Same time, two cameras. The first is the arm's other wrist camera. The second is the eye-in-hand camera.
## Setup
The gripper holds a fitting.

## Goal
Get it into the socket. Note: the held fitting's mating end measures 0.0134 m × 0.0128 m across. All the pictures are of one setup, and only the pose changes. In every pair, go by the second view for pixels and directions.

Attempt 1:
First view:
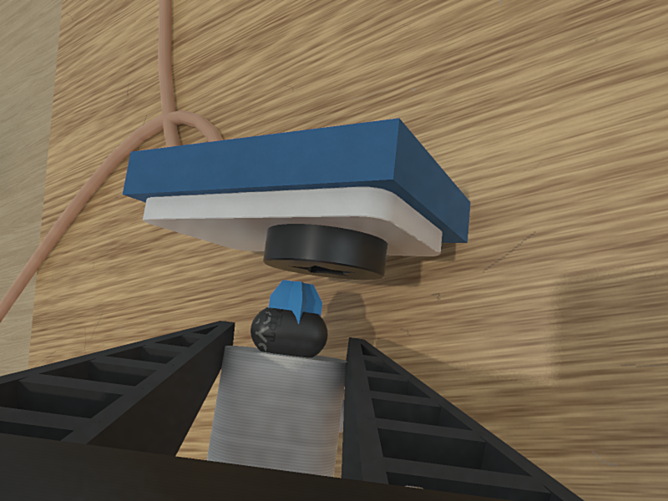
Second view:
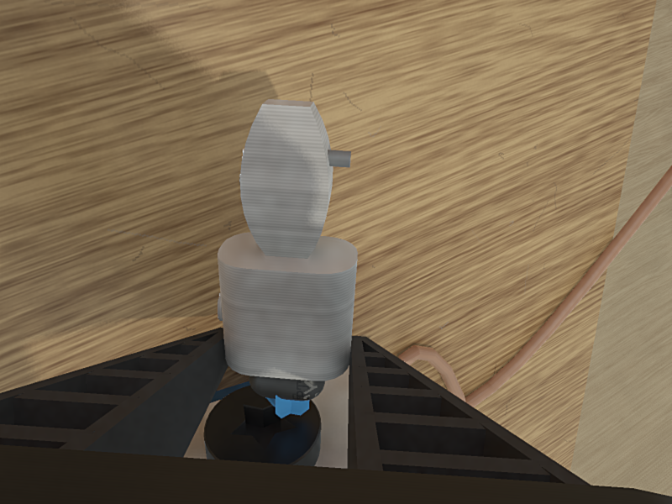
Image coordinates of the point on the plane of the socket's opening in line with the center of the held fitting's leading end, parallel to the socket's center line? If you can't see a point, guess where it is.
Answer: (289, 416)

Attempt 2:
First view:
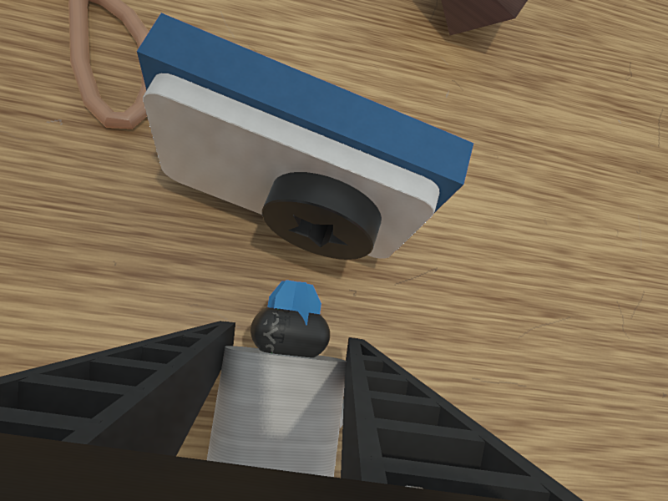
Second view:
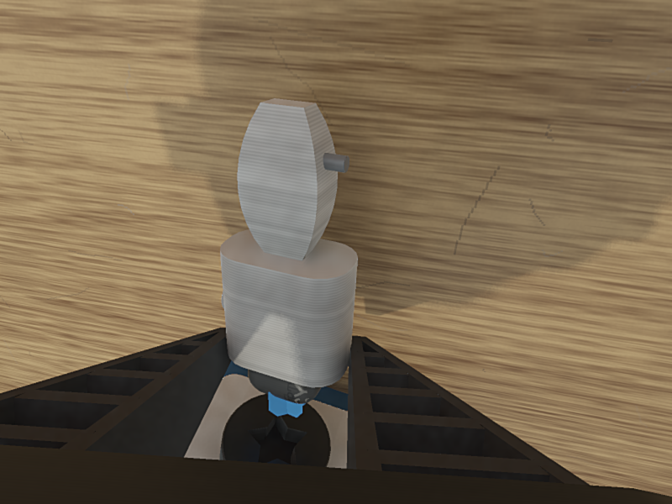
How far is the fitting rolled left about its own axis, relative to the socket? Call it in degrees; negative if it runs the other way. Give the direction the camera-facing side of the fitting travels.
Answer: 9.2
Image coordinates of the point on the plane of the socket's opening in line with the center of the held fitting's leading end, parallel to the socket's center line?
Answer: (281, 432)

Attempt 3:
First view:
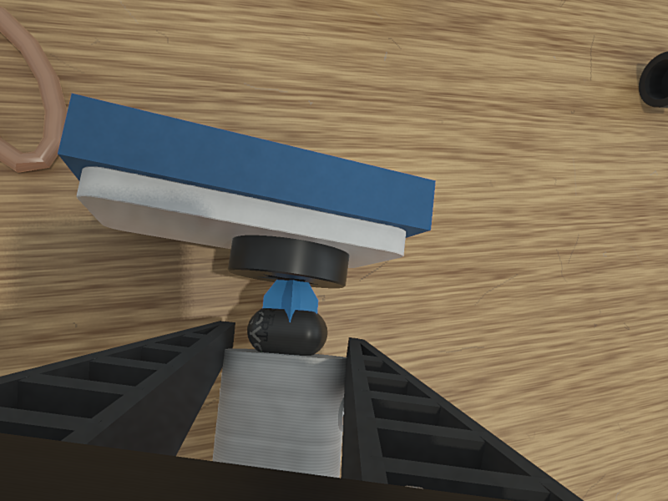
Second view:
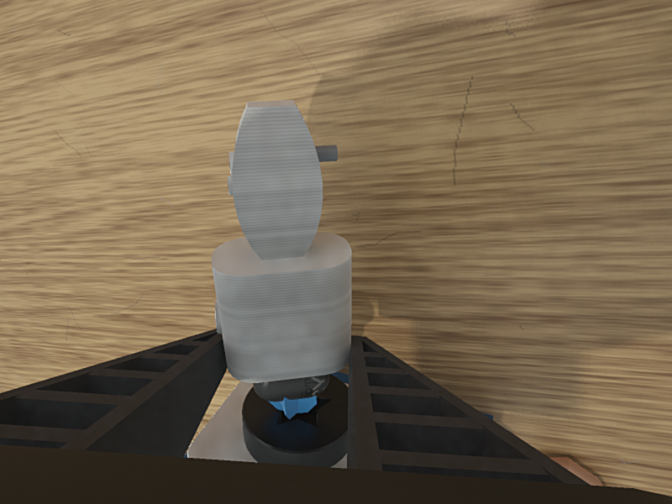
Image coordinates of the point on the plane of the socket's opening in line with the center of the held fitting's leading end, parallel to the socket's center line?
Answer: (293, 408)

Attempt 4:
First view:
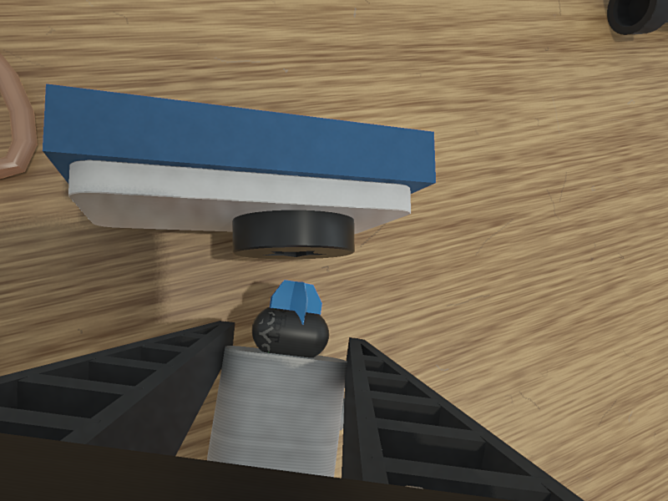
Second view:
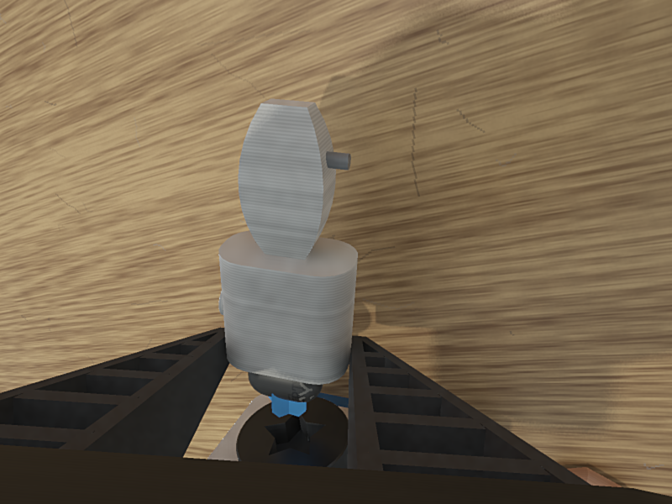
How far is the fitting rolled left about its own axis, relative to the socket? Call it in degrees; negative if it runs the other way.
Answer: -9.2
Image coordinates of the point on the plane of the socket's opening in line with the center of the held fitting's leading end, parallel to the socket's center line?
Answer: (292, 427)

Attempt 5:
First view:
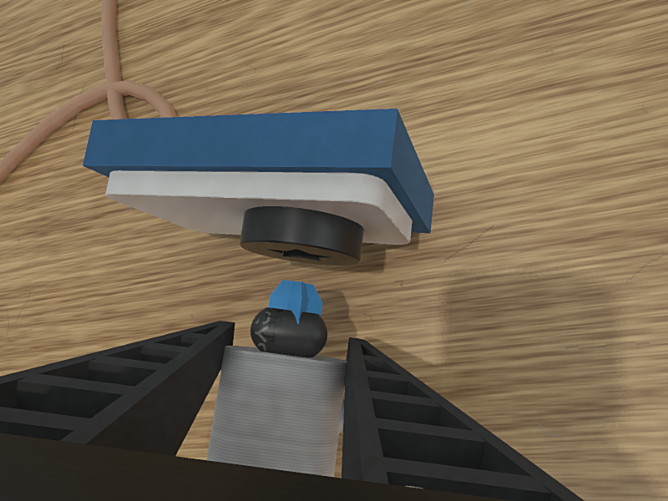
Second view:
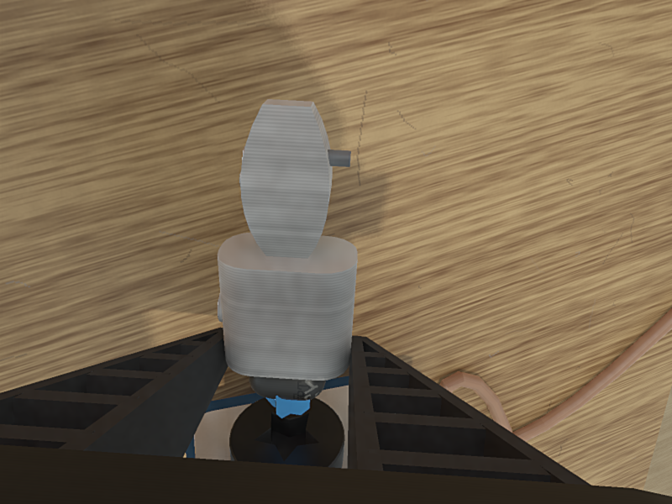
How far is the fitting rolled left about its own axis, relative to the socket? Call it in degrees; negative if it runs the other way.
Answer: 19.9
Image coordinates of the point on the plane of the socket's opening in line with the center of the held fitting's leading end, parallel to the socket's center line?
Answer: (288, 425)

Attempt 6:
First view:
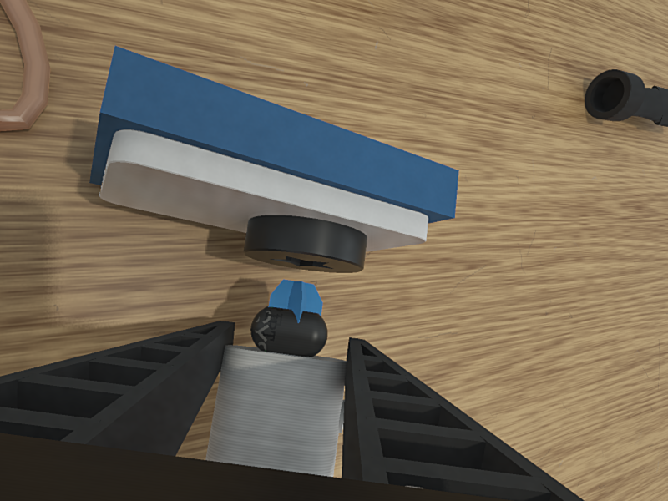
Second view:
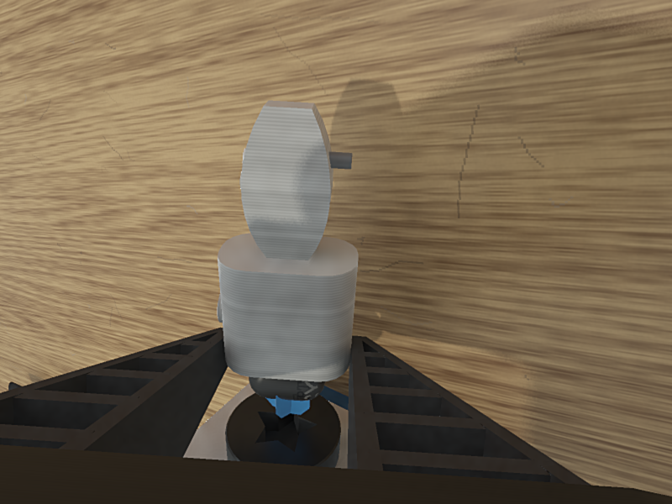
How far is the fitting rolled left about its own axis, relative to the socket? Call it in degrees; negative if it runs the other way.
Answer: -28.4
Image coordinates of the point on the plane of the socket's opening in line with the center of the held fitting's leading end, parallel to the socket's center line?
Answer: (288, 419)
